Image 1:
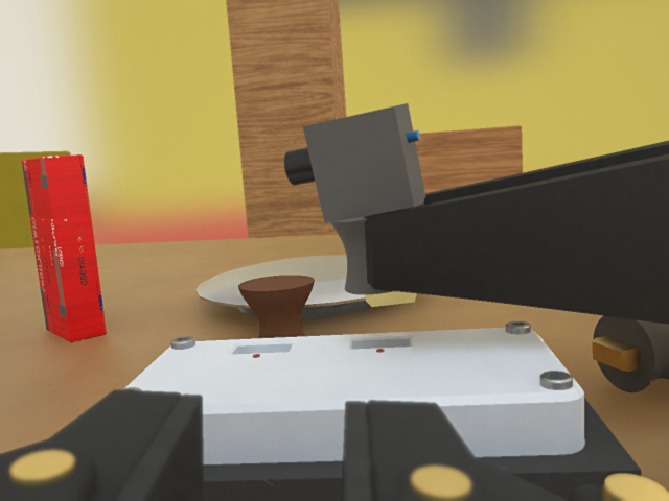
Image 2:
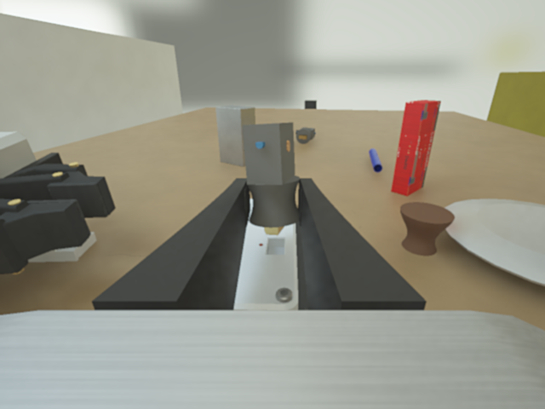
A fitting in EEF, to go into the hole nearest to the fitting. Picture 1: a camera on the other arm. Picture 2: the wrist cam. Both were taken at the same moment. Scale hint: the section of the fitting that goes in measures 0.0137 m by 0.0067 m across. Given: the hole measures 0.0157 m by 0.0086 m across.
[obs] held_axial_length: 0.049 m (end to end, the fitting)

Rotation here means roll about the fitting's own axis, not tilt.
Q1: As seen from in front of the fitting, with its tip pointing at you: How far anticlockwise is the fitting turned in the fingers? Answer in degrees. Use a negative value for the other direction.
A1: 16
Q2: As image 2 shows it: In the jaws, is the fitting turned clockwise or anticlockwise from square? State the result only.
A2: Clockwise
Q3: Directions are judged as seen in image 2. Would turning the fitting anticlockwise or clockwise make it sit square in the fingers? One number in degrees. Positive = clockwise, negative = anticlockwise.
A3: -16
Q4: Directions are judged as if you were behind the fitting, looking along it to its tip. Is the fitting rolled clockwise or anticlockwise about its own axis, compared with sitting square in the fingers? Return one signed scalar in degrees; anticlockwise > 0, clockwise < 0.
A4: -16
